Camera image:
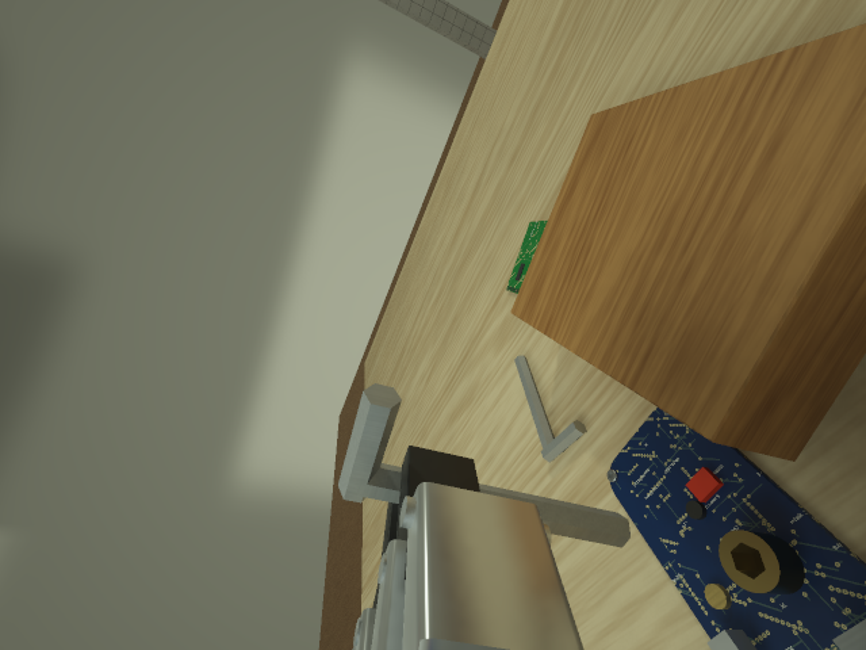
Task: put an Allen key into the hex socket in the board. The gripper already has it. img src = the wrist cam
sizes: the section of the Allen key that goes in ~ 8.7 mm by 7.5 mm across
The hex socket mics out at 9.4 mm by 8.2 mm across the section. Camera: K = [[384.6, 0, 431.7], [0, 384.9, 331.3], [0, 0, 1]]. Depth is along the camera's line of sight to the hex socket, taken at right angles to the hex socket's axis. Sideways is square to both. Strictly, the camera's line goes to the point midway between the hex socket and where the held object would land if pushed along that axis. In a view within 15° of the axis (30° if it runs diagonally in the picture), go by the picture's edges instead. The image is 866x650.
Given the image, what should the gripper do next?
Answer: Swing the Allen key's back end 4.2° toward the bottom of the picture and 9.8° to the near side, pivoting on its tip. Move the Allen key 4.3 mm toward the bottom of the picture and 4.6 mm to the near side. Then push it straight in.
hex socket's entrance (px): [747, 560]
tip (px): [621, 530]
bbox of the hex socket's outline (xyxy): [731, 543, 764, 578]
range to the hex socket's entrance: 16.1 cm
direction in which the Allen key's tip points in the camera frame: [0.96, 0.25, 0.14]
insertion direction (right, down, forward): [0.91, 0.25, 0.32]
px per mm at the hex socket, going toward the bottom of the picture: 4.0
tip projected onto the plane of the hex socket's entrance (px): [727, 542]
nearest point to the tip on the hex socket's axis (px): [638, 549]
